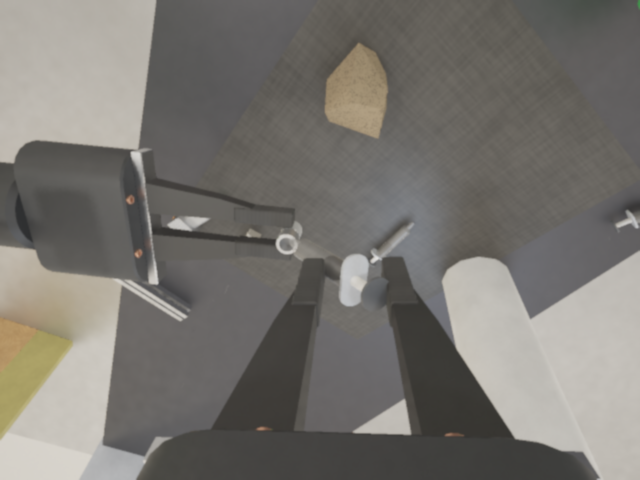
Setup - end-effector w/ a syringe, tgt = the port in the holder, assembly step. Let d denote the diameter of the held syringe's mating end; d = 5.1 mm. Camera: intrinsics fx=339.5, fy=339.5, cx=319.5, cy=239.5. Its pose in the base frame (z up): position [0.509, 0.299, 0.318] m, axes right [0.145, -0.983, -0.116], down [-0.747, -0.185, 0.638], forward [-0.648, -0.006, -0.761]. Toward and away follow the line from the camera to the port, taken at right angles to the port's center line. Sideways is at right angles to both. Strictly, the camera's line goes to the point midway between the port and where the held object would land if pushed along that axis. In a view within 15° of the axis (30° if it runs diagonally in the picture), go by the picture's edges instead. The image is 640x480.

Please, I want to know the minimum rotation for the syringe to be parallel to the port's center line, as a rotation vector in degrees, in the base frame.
[-30, -12, 9]
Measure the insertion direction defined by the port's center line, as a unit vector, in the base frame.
[-0.29, 0.00, -0.96]
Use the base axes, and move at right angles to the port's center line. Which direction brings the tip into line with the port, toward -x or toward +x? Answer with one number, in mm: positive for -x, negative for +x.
3.2
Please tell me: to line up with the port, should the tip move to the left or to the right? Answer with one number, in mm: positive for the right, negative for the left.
-3.0
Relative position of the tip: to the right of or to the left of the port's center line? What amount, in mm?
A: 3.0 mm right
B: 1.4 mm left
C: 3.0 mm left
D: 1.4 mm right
A
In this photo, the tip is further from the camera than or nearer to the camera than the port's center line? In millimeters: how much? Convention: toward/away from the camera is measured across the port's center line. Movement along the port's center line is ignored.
3.9 mm nearer
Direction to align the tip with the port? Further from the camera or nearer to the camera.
further
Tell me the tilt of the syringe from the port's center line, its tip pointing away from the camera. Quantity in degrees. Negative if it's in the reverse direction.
19
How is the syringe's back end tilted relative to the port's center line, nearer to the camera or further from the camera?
nearer
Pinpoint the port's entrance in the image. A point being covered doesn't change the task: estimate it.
(286, 244)
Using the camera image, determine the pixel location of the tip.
(292, 242)
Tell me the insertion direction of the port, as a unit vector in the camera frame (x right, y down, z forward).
[0.07, -0.40, 0.91]
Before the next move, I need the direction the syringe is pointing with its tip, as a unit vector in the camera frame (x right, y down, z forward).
[-0.48, -0.25, 0.84]
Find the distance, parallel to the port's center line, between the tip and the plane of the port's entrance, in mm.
2.8 mm
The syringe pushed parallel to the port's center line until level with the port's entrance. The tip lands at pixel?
(293, 240)
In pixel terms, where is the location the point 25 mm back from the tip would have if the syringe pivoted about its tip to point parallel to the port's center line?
(285, 263)
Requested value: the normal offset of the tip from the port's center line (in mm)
4.9
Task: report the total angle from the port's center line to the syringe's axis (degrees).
33
